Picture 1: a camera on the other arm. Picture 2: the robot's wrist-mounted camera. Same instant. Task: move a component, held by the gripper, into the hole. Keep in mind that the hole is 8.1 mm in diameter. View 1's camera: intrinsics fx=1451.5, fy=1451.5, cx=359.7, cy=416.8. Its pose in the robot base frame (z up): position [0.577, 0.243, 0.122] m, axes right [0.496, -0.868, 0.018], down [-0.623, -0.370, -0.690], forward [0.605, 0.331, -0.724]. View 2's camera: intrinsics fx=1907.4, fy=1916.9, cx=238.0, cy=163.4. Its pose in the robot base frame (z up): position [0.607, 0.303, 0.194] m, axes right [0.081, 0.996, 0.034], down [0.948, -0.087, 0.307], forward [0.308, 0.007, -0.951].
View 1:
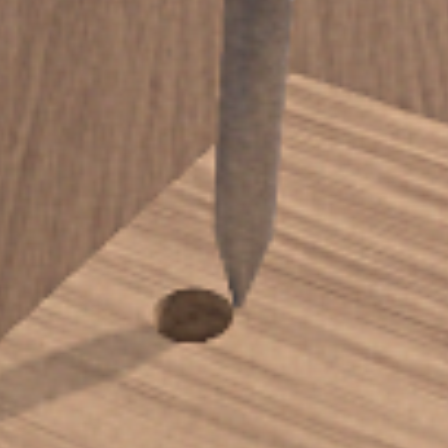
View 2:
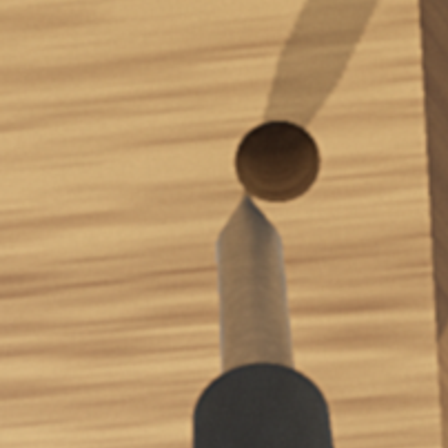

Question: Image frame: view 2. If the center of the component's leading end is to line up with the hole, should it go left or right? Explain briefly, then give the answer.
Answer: Leading end at (246, 199), hole at (277, 161)
Gap along the axis ≈ 0.2 mm
Pushed straight in, it lands at (246, 199)
Its miss has a component of 36.5 px left
Scale that way ≈ 10.72 px/mm
Offset = 36.5 / 10.72 = 3.4 mm
Answer: right

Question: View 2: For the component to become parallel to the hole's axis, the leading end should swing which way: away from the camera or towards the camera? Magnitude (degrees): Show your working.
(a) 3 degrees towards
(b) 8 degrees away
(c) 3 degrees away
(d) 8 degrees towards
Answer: Leading end at (246, 199)
30 mm back along its center line: (258, 374)
If it were straight, that would be at (260, 324)
The difference has a component of 51.0 px away from the camera
At about 11.73 px/mm, that's 51.0 / 11.73 = 4.3 mm
Its tail end leans asin(4.3 / 30) = 8° that way, so its leading end points towards the camera
Answer: b

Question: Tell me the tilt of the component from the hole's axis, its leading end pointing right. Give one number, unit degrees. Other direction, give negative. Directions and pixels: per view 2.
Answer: 1

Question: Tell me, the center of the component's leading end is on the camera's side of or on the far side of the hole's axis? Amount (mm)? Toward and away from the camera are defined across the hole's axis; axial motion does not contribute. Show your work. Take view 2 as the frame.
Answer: View 2: leading end at (246, 199), hole at (277, 161)
View 1: leading end at (238, 305), hole at (192, 315)
Let g be the gap along the axis, d the offset away from view 2's camera, and s the offset to the right in view 2
s ≈ -3.4 mm
In view 2 it looks 3.0 mm out along the axis: 0.31 g + 0.95 d + 0.03 s = 3.0
In view 1 it looks 0.6 mm out along the axis: 0.74 g + 0.55 d + 0.38 s = 0.6
Solving: g = 0.2 mm, d = 3.2 mm
Answer: far side, 3.2 mm
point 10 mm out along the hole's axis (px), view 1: (185, 236)
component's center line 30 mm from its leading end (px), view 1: (256, 20)
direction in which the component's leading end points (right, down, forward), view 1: [-0.11, 0.77, 0.63]
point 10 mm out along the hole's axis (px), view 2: (283, 196)
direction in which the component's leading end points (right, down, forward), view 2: [-0.03, -0.44, 0.90]
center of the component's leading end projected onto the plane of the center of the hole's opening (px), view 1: (238, 306)
